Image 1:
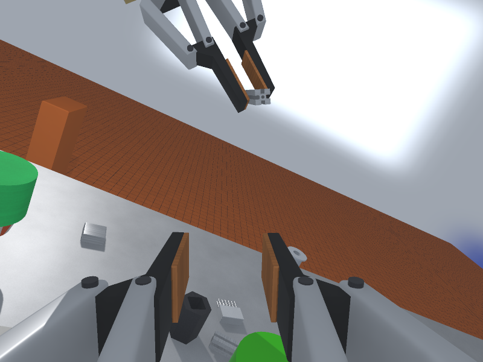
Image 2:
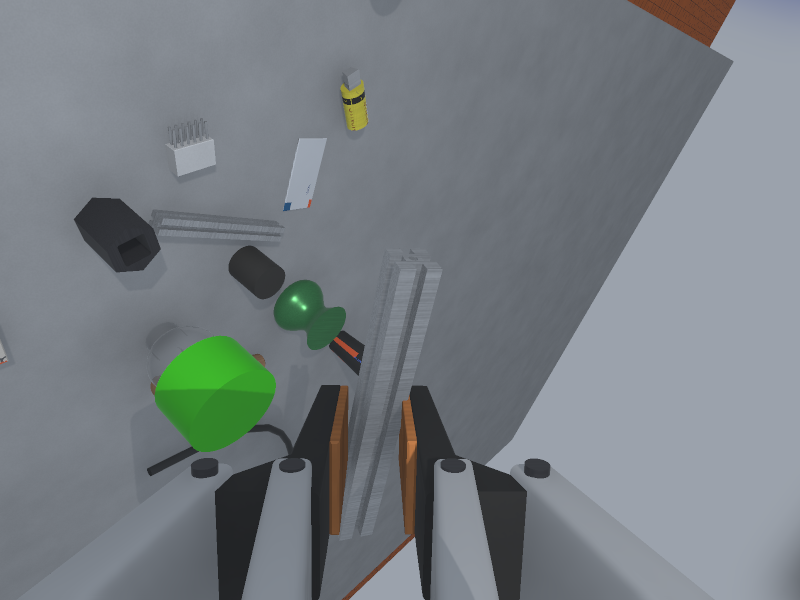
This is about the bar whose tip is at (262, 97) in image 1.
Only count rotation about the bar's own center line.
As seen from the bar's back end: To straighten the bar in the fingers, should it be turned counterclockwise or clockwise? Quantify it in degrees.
clockwise, 19°

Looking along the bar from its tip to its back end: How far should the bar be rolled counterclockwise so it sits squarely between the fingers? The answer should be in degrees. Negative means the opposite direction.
19
